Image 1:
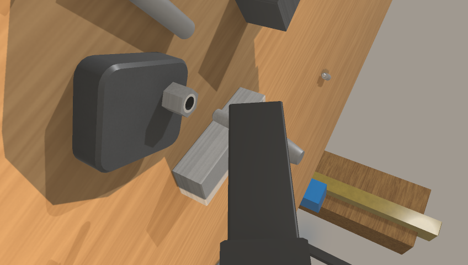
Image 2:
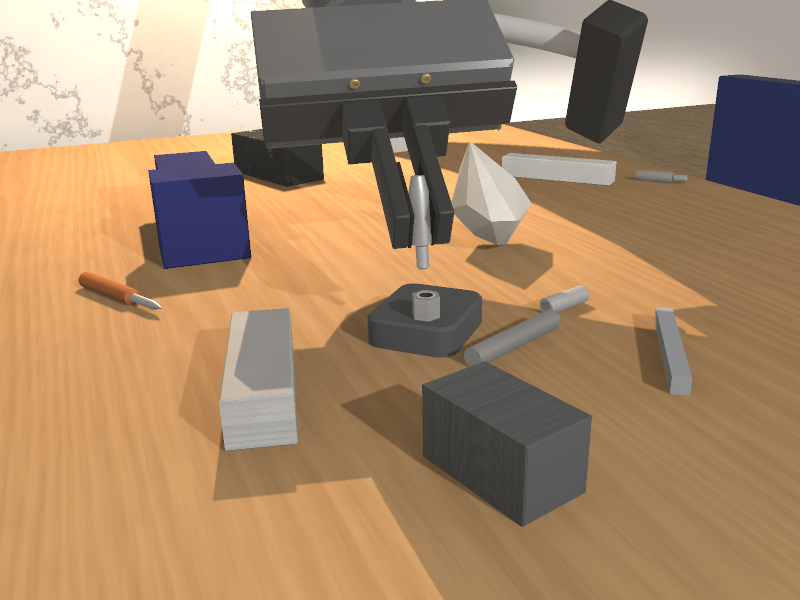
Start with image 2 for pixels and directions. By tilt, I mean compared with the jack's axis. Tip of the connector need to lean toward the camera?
No

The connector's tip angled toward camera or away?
toward

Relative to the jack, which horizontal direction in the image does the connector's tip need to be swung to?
Left

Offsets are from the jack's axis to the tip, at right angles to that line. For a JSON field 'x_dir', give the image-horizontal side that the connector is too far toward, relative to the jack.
left
